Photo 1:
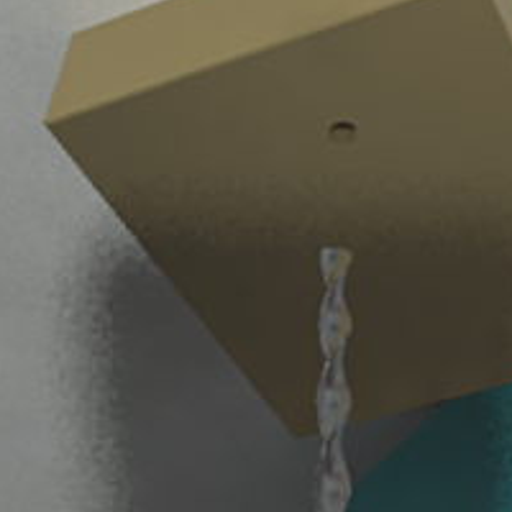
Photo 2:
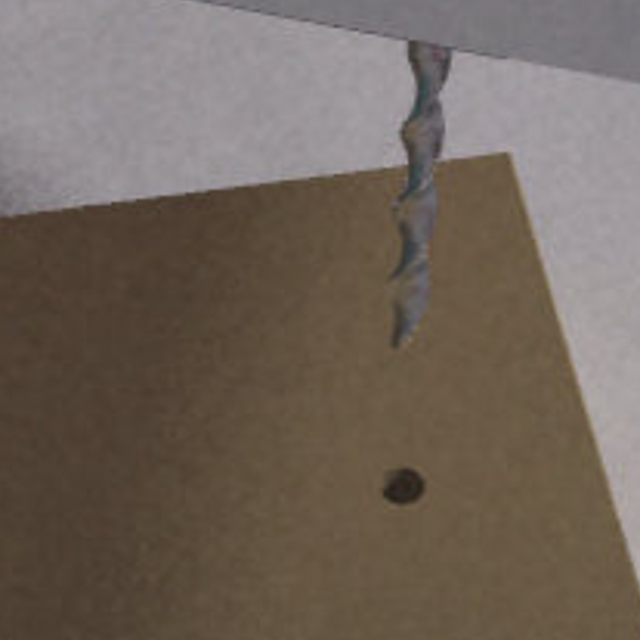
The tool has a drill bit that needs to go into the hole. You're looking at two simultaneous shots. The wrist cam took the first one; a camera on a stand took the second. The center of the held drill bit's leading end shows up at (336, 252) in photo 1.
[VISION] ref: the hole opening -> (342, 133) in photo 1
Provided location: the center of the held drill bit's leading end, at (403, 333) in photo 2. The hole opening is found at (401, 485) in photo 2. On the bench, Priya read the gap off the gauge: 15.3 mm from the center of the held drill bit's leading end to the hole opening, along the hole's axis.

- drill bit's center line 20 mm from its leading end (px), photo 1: (333, 448)
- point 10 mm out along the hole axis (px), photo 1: (341, 204)
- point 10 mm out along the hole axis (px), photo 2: (410, 392)
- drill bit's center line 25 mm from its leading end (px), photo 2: (426, 79)
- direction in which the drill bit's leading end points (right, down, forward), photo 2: [0.01, 0.58, 0.81]
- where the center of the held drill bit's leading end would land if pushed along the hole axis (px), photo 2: (389, 478)
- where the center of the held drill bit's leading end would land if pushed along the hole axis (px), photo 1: (338, 139)
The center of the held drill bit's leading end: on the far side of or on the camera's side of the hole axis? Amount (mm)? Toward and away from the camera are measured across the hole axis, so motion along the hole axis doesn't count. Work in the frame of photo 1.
far side, 1.0 mm
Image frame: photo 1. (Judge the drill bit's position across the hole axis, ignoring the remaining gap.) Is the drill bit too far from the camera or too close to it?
Too far from the camera, by 1.0 mm.
